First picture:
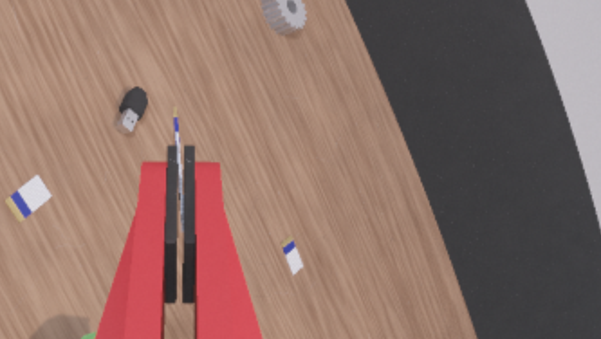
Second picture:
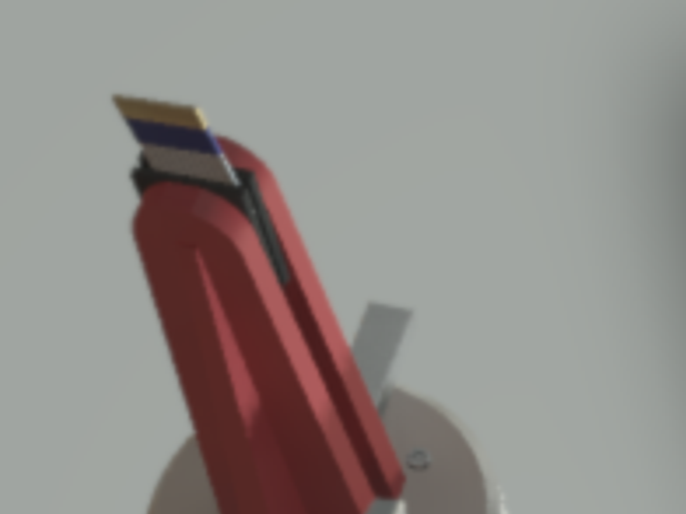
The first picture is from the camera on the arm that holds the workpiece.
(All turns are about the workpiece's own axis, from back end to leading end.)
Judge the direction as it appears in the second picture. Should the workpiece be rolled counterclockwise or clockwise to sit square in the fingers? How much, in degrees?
2 deg counterclockwise

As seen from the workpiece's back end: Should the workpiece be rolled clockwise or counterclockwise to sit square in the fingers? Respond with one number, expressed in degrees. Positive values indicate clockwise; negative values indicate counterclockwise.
2
